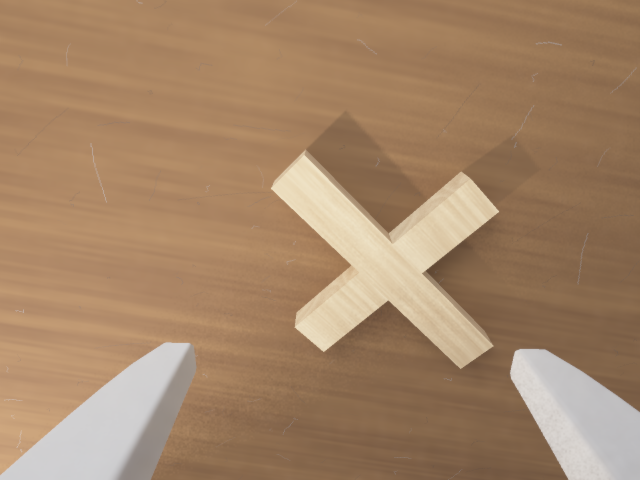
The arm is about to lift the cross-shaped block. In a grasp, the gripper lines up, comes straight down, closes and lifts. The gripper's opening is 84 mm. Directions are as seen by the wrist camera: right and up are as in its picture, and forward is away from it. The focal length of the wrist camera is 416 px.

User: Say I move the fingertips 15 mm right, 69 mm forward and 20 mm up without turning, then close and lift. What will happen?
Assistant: It's held firmly, and lifts cleanly.

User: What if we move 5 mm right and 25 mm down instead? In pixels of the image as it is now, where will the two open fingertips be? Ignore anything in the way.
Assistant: (213, 451) and (531, 457)

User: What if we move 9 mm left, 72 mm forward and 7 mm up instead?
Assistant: (223, 294) and (415, 297)

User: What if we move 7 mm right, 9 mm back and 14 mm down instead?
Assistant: (213, 423) and (558, 430)

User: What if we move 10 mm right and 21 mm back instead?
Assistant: (210, 383) and (601, 391)

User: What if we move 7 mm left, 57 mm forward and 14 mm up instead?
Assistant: (220, 283) and (429, 286)

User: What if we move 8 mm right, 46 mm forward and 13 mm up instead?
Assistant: (252, 288) and (476, 292)

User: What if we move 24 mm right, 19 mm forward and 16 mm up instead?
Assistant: (291, 290) and (563, 294)
